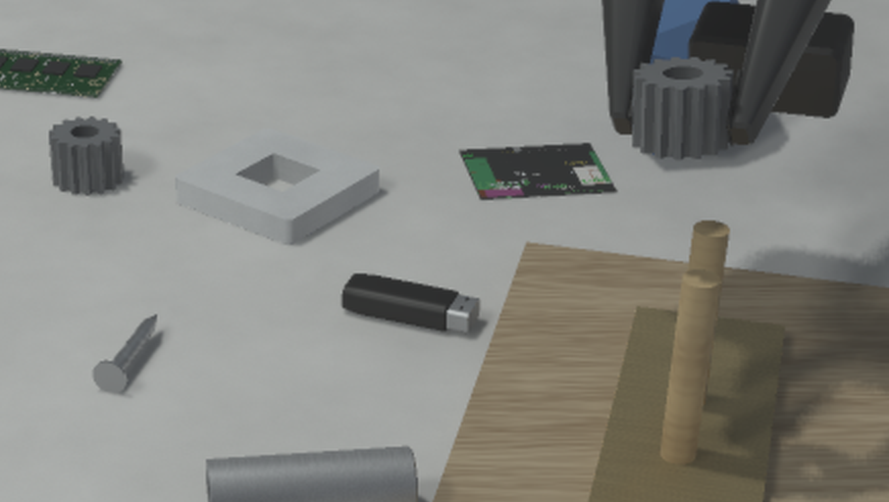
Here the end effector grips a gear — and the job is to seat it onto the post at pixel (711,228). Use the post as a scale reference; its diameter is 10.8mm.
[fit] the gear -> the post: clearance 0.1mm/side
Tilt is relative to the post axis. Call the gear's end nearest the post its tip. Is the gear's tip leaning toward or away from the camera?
It's leaning toward the camera.
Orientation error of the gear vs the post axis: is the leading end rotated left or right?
right
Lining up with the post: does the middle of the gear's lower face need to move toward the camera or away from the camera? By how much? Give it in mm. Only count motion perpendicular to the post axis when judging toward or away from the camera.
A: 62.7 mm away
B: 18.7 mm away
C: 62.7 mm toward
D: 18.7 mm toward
B
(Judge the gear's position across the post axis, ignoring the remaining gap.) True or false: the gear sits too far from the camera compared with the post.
False
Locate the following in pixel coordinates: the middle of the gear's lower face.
(680, 142)
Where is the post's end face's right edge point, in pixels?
(729, 230)
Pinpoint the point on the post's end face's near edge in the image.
(710, 236)
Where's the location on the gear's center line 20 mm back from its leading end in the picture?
(683, 73)
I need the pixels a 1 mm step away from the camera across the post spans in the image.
1.5
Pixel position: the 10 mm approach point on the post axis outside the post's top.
(715, 198)
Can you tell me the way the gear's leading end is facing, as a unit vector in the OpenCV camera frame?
[0.05, 0.85, 0.52]
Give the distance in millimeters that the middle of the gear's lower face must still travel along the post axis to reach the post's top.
35.4 mm
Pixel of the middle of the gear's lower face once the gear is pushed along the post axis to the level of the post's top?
(667, 253)
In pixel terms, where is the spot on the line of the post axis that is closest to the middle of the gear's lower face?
(726, 118)
